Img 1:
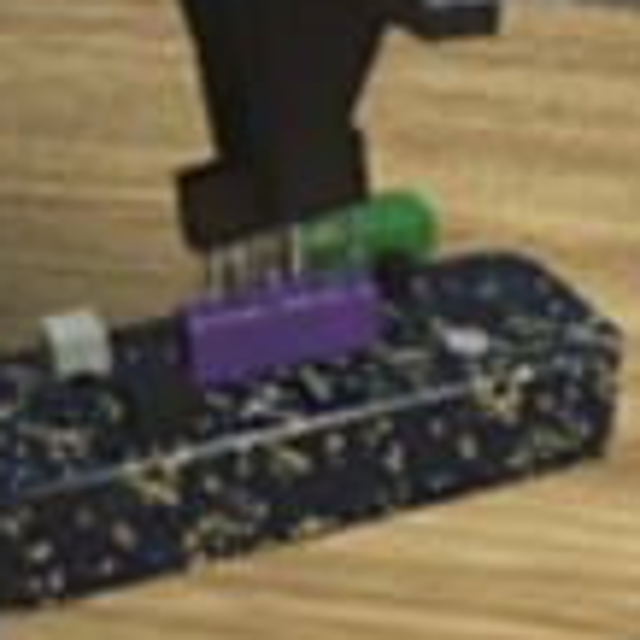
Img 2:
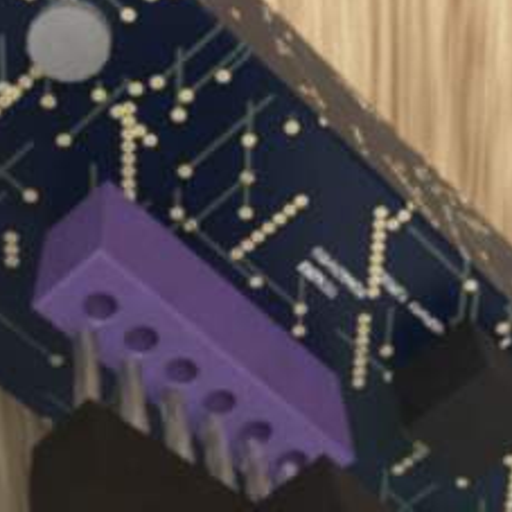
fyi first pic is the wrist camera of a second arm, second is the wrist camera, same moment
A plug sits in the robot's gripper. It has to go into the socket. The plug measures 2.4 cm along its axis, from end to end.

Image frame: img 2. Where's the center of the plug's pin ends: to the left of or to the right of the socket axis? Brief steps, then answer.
Leading end at x=191, y=408, socket at x=200, y=389
Gap along the axis ≈ 3.2 mm
Pushed straight in, it lands at x=191, y=381
Its miss has a component of 9.3 px to the left
Scale that way ≈ 10.98 px/mm
Offset = 9.3 / 10.98 = 0.8 mm
Final answer: left

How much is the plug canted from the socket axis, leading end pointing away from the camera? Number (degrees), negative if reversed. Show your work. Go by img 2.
Leading end at x=191, y=408
10 mm back along its center line: x=208, y=506
If it were straight, that would be at x=194, y=504
The difference has a component of 3.8 px further from the camera
At about 9.7 px/mm, that's 3.8 / 9.7 = 0.4 mm
Its rear end leans asin(0.4 / 10) = 2° that way, so its leading end points nearer to the camera
Final answer: -2

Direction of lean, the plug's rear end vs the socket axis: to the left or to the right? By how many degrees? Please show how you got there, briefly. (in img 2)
Leading end at x=191, y=408
10 mm back along its center line: x=208, y=506
If it were straight, that would be at x=194, y=504
The difference has a component of 14.3 px to the right
At about 12.76 px/mm, that's 14.3 / 12.76 = 1.1 mm
Its rear end leans asin(1.1 / 10) = 6° that way, so its leading end points to the left
Final answer: right, 6 degrees

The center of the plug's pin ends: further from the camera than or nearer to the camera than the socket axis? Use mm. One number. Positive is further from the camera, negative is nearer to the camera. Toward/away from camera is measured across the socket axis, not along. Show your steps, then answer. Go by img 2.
Img 2: leading end at x=191, y=408, socket at x=200, y=389
Img 1: leading end at x=283, y=276, socket at x=277, y=294
Let g be the gap along the axis, d the offset away from img 2's camera, and s the offset to the right in img 2
s ≈ -0.8 mm
In img 2 it looks 1.5 mm out along the axis: 0.68 g + 0.74 d = 1.5
In img 1 it looks 1.2 mm across the axis (right is positive): -0.94 d - 0.35 s = 1.2
Solving: g = 3.3 mm, d = -1.0 mm
Final answer: -1.0

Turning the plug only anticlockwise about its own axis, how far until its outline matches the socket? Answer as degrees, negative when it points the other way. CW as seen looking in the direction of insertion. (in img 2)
-1
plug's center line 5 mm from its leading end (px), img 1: x=280, y=250
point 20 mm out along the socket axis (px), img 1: x=274, y=186
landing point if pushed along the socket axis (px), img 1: x=283, y=293

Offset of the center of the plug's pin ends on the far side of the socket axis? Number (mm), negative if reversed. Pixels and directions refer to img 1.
0.5

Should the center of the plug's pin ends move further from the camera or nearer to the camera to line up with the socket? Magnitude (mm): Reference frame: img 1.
nearer, 0.5 mm
